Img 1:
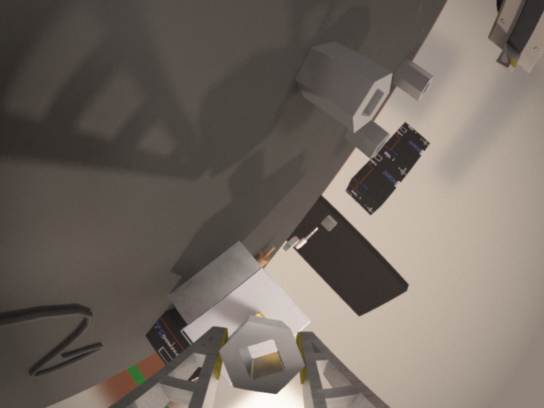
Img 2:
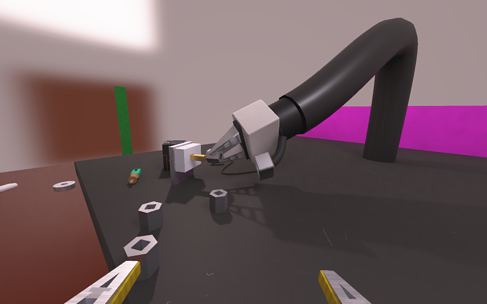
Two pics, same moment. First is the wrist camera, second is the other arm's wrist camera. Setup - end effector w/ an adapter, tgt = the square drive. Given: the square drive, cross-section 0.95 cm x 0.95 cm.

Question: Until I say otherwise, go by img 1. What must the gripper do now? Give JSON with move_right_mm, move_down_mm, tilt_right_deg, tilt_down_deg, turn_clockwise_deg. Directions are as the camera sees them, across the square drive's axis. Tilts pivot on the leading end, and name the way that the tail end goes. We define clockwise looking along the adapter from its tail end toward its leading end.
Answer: {"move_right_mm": -1.5, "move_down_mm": -4.9, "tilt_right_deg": -2, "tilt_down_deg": -2, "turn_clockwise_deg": -22}
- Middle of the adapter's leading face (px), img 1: (260, 343)
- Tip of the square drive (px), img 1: (257, 329)
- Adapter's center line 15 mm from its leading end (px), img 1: (261, 353)
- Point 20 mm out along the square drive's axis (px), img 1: (255, 336)
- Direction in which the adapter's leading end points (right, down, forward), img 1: [-0.07, 0.42, 0.91]
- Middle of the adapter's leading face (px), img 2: (208, 155)
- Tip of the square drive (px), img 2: (204, 158)
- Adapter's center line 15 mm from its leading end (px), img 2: (216, 156)
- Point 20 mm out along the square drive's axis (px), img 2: (215, 159)
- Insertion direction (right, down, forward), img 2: [-0.96, -0.09, 0.27]
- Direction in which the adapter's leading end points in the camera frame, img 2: [-0.96, -0.04, 0.28]
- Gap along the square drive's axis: 6 mm
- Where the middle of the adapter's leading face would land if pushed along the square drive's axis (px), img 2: (205, 155)
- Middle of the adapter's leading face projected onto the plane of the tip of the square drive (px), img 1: (260, 340)
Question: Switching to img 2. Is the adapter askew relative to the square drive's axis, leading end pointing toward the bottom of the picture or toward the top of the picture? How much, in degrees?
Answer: 2.3° down
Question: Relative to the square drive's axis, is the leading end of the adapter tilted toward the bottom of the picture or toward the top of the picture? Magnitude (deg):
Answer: 2.3° down
